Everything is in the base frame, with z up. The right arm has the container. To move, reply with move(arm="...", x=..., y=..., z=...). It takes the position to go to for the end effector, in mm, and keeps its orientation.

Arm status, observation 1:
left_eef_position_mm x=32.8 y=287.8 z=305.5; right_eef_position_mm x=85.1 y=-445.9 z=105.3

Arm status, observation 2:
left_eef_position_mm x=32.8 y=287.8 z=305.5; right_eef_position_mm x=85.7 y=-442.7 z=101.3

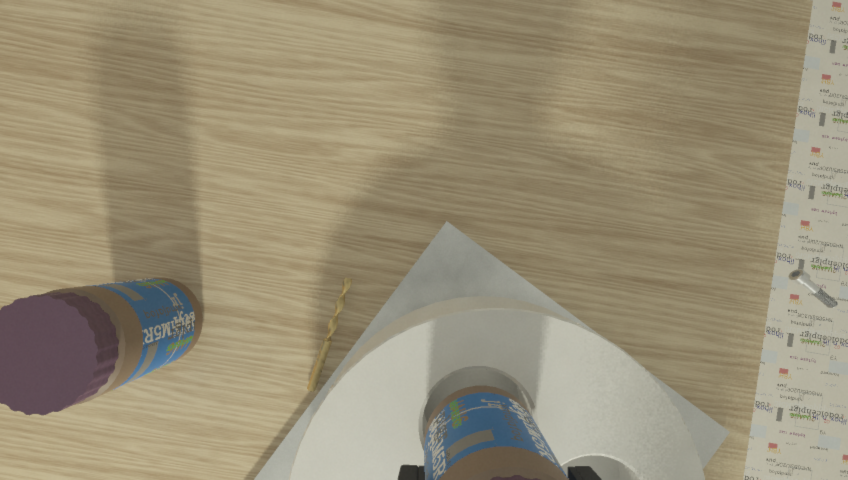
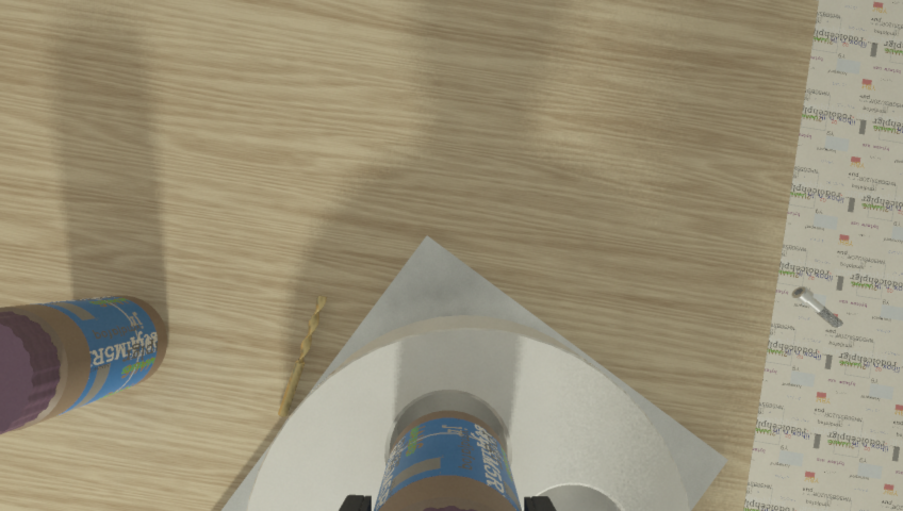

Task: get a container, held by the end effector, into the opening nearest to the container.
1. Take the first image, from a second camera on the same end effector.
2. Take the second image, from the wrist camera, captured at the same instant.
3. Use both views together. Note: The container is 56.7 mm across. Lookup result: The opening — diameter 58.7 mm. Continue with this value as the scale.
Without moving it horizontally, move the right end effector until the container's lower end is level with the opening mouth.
move(arm="right", x=85.7, y=-442.7, z=94.4)
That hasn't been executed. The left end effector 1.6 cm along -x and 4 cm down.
move(arm="left", x=16.8, y=287.8, z=265.5)
